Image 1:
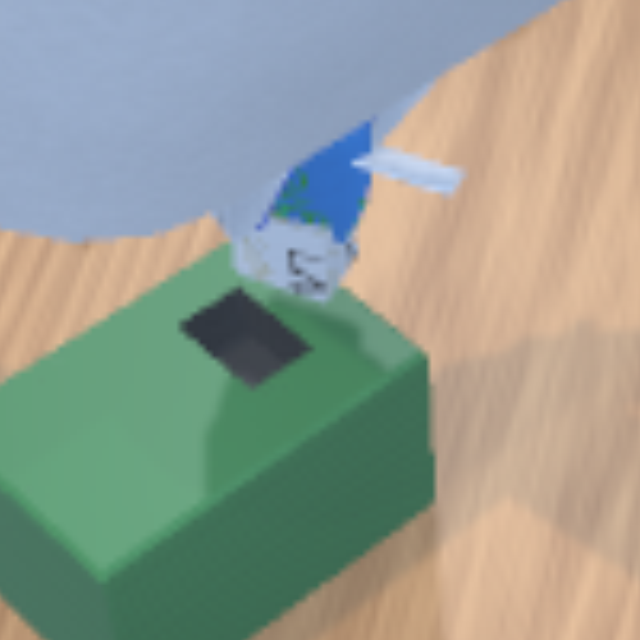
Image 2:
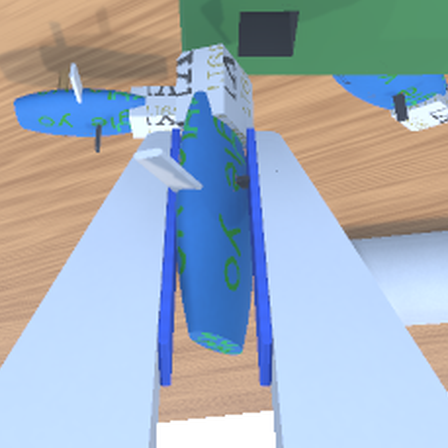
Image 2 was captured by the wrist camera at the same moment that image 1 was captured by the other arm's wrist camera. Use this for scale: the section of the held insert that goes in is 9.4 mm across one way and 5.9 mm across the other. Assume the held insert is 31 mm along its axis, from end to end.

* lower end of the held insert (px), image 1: (297, 270)
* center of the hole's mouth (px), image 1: (244, 337)
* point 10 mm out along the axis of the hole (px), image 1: (235, 263)
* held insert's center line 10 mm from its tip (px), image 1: (290, 194)
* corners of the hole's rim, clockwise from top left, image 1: (176, 325), (238, 285), (313, 348), (251, 390)
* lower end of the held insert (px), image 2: (215, 64)
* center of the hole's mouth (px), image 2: (267, 34)
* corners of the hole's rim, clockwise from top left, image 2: (239, 11), (299, 11), (292, 56), (237, 56)
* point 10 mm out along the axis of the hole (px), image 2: (271, 107)
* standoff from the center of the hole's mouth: 4 mm
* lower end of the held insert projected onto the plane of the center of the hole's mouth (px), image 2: (215, 35)
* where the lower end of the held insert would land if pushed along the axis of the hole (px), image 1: (300, 300)
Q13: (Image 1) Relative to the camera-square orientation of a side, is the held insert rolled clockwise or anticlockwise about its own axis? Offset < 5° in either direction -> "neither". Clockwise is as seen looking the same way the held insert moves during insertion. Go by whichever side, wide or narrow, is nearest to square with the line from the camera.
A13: clockwise
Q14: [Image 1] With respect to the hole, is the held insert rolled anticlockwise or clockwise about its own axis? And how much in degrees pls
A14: anticlockwise, 23°
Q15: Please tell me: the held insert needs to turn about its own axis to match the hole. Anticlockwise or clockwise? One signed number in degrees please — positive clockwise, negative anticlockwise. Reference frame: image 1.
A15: 23
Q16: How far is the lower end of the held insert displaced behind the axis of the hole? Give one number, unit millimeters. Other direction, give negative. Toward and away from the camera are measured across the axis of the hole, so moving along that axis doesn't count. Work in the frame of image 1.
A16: 4
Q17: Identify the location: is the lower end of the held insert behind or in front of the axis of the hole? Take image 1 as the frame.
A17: behind
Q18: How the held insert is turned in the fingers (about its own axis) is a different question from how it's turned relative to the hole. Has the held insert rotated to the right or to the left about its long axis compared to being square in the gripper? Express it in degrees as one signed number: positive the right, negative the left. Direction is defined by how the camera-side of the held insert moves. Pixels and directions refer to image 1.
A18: 23
